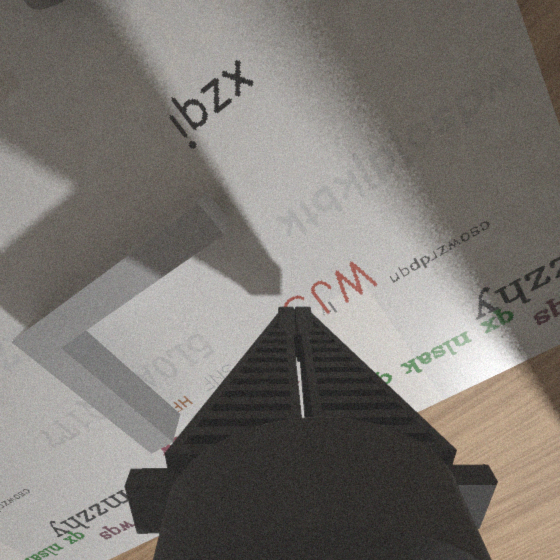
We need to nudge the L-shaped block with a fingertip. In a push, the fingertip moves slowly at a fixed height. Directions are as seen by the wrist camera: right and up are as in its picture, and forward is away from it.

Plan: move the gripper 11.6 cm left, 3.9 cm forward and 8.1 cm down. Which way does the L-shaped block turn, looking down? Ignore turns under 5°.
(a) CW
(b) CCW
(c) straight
a

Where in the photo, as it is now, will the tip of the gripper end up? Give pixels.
(87, 455)

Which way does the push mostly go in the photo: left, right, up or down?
left

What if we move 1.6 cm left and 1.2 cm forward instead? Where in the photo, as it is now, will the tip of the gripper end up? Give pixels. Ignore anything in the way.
(261, 317)

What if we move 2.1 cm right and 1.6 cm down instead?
(339, 354)
